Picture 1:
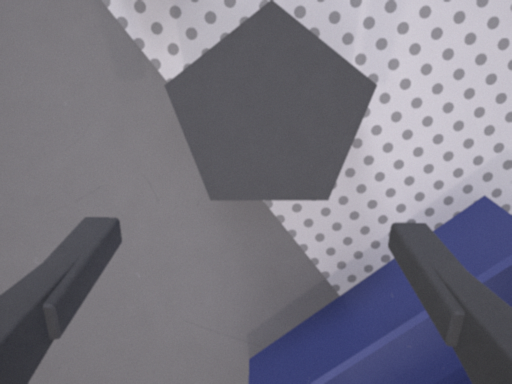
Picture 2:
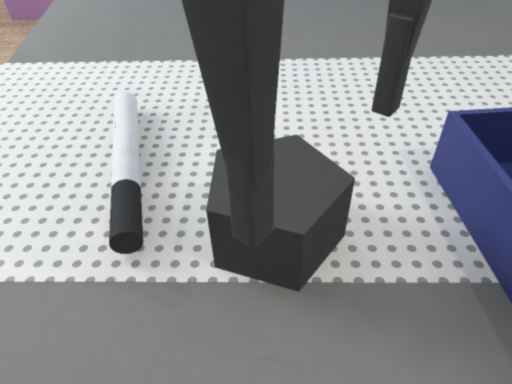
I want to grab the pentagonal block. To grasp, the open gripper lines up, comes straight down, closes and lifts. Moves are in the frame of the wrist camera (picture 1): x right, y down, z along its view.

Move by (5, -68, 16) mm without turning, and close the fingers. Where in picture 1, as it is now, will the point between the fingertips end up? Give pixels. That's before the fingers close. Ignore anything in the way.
(270, 29)

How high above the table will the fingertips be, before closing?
25 mm

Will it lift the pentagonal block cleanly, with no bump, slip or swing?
No

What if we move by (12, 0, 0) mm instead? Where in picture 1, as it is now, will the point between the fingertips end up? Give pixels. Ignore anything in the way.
(295, 231)

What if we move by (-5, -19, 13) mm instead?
(239, 172)
